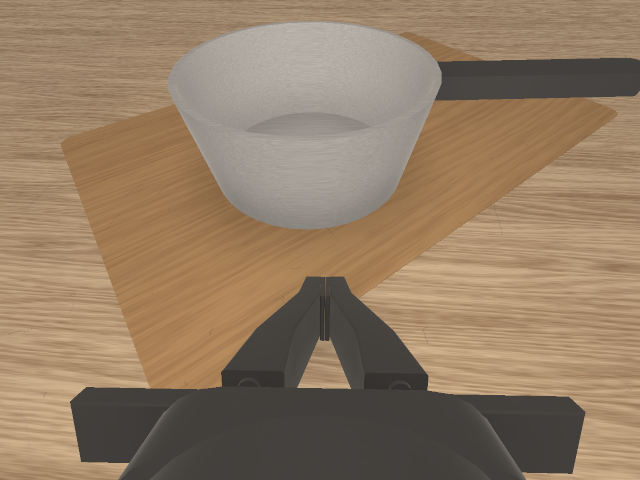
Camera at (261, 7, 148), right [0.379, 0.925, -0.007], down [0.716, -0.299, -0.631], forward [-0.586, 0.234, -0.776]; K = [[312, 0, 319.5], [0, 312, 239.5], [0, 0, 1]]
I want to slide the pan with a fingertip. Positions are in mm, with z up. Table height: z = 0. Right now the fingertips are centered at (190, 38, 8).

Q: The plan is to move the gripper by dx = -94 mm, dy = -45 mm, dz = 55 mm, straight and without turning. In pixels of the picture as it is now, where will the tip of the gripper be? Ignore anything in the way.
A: (172, 120)

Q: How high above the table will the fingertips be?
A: 64 mm

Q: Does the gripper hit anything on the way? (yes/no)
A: yes

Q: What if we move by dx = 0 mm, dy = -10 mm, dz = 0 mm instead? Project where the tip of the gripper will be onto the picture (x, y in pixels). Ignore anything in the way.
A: (305, 303)

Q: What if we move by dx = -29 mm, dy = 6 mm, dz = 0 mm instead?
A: (315, 250)

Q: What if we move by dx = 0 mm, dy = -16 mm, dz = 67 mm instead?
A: (281, 211)
